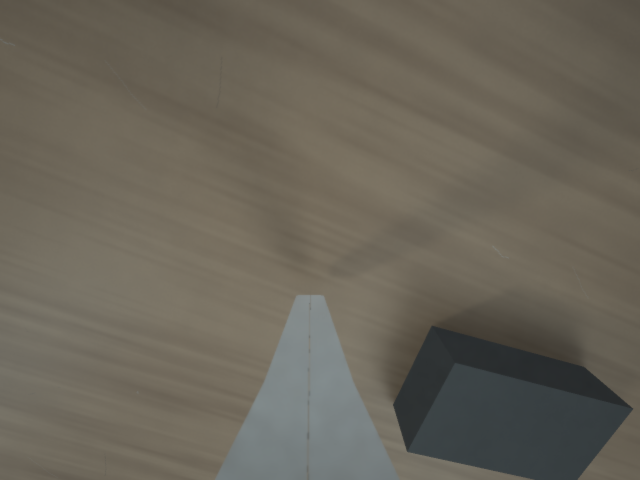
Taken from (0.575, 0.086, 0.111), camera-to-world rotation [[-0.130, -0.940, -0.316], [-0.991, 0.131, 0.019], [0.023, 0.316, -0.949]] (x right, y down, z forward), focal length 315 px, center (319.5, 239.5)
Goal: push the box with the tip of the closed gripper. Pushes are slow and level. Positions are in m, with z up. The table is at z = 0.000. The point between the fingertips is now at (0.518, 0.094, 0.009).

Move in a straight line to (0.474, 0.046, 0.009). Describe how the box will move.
It slides along with almost no turn.
